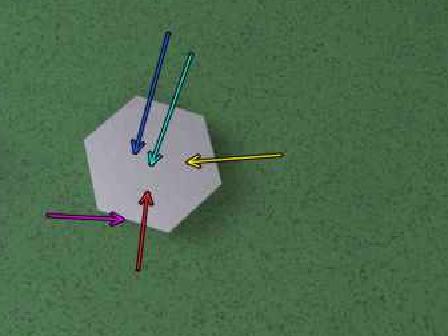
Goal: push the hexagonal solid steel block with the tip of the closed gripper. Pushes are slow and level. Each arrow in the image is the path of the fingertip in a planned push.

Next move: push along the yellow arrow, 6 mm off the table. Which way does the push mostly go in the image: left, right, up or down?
left

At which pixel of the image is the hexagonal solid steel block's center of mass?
(150, 165)

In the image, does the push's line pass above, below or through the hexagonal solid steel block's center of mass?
Through it

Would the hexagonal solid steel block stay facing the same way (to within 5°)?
Yes.
